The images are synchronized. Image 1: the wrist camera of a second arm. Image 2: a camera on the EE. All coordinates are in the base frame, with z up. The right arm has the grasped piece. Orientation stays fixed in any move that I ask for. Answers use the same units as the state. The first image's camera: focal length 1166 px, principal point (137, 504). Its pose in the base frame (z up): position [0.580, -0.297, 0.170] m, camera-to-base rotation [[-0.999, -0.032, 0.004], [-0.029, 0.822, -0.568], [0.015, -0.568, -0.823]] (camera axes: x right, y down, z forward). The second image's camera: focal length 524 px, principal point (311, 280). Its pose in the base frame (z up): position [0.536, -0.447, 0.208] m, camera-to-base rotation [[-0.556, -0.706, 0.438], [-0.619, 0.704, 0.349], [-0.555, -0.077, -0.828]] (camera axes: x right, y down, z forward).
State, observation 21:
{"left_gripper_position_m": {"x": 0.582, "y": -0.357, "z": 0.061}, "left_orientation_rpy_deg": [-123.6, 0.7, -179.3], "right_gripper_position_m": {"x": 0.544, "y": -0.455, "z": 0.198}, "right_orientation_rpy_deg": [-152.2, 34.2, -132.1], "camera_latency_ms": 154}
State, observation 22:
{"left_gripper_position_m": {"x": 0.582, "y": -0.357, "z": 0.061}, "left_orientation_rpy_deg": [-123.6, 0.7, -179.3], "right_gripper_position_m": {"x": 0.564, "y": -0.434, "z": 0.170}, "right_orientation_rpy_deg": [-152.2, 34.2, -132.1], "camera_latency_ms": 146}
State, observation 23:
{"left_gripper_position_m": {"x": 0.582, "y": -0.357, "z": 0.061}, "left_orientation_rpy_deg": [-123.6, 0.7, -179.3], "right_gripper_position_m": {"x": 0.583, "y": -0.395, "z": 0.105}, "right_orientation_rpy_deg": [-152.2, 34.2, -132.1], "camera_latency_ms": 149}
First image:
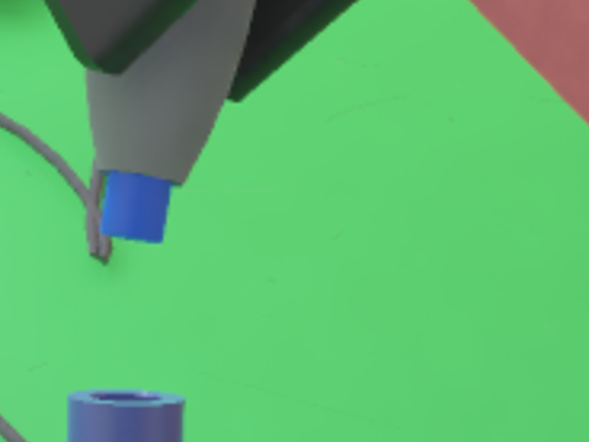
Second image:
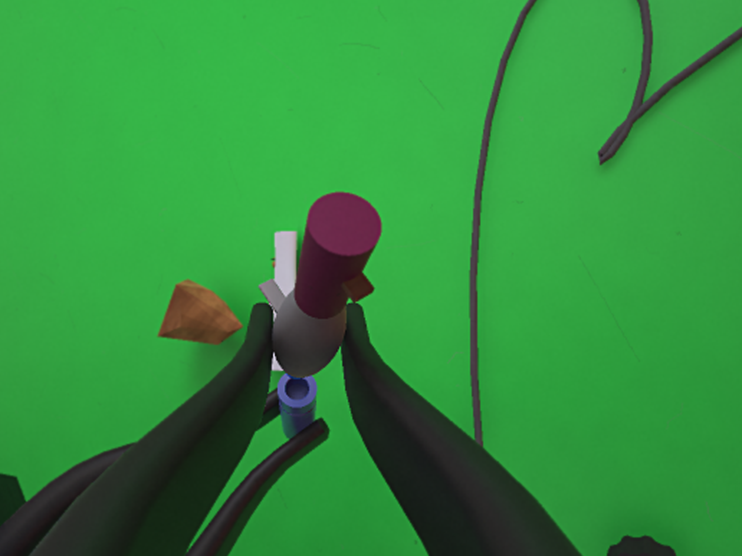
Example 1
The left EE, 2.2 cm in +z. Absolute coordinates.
{"x": 0.582, "y": -0.357, "z": 0.083}
